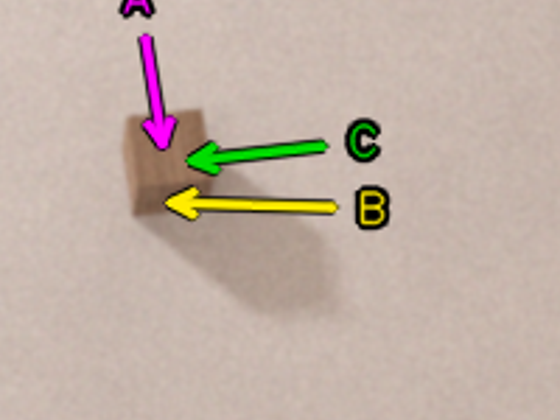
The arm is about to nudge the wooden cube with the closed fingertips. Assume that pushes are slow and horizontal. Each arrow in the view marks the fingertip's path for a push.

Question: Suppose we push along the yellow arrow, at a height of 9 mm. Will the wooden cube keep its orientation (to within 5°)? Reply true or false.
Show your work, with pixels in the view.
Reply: The push goes from [332, 207] to [171, 202].
In the view, it goes mostly left.
The center of mass is at [167, 163].
The push's line passes below the center of mass.
Pushing left, below the center of mass, turns it clockwise.
Answer: false
